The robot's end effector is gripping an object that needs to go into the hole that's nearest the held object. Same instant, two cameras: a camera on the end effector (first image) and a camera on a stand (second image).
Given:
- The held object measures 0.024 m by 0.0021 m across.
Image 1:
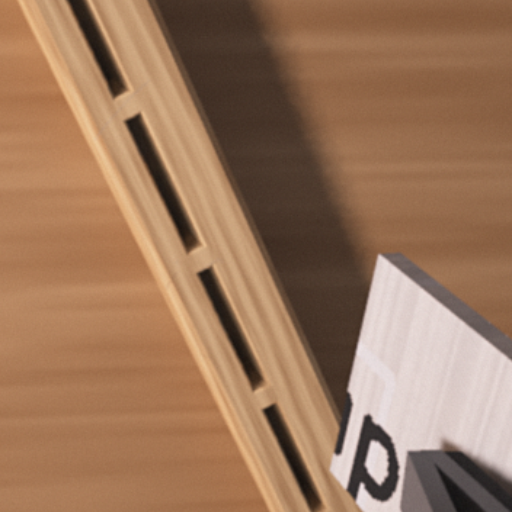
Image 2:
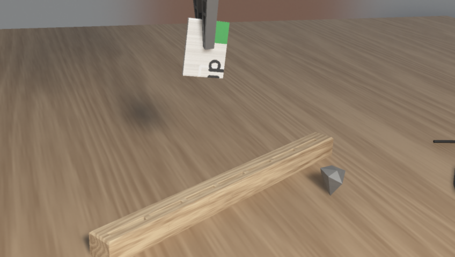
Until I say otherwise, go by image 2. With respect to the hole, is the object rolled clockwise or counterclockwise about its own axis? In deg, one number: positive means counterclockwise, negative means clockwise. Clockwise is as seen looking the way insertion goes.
-28

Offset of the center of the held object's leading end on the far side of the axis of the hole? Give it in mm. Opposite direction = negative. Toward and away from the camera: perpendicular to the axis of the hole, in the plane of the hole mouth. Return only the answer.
0.2

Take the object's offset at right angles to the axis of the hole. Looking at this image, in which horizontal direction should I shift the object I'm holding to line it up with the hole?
To the right.

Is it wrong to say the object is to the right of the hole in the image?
Yes

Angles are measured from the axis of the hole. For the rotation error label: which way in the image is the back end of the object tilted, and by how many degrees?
Right, 5°

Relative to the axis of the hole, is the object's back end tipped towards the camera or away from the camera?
Away
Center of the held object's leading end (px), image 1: (362, 366)
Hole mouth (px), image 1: (165, 185)
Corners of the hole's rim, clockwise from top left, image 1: (125, 121), (141, 113), (203, 246), (188, 253)
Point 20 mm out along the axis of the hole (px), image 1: (201, 220)
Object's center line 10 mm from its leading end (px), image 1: (420, 424)
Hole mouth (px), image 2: (201, 192)
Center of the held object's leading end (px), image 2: (202, 76)
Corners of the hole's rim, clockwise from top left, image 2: (185, 197), (213, 185), (216, 186), (188, 199)
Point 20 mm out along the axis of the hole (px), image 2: (201, 162)
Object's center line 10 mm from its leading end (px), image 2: (204, 59)
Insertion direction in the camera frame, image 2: [-0.04, 0.93, 0.35]
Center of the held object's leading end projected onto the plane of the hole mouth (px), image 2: (199, 191)
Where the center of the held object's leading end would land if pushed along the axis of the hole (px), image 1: (169, 179)
